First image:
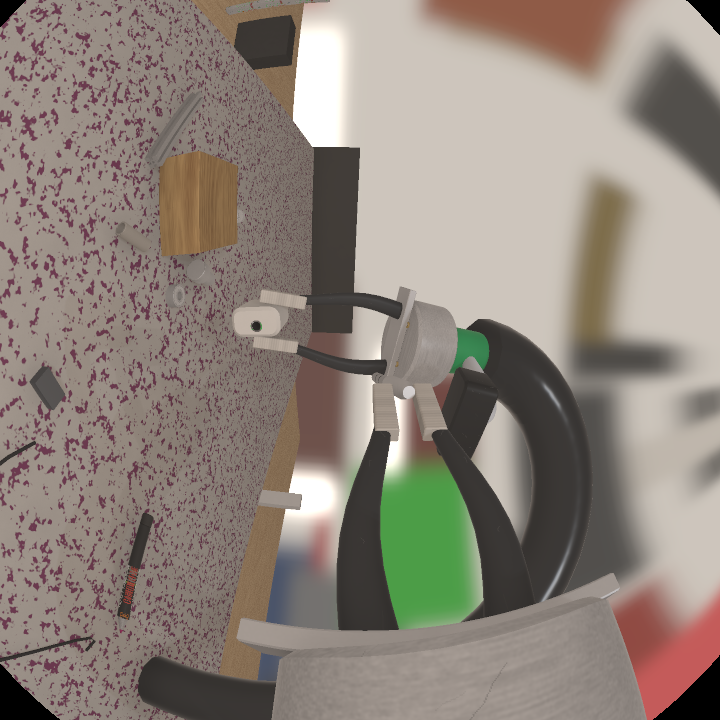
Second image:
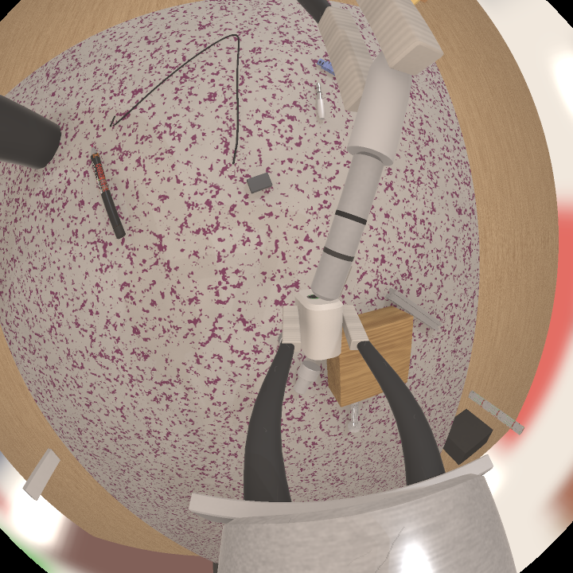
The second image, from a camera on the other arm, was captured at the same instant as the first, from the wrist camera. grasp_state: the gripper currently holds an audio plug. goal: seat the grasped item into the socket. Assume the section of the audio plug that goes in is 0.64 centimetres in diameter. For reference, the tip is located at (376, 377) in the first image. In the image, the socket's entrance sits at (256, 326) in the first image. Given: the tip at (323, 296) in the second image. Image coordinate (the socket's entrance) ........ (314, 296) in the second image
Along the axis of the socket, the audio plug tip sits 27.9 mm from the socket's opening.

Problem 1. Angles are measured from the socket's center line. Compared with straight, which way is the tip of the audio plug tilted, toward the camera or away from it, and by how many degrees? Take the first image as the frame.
Away from the camera, 20°
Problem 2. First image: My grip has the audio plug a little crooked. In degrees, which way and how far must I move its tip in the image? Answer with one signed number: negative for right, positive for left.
-4°
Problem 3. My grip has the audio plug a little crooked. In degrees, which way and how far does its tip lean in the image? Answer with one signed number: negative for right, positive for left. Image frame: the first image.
4°
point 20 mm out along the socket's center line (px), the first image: (248, 334)
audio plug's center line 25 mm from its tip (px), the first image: (387, 382)
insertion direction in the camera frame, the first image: [-0.04, -0.32, 0.95]
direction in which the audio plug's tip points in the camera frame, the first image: [-0.20, -0.02, 0.98]
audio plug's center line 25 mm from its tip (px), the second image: (363, 179)
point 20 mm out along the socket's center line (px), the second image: (313, 263)
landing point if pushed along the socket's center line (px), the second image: (320, 398)
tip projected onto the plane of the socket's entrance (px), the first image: (372, 361)
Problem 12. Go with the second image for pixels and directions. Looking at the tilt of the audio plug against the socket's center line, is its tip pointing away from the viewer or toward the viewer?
away
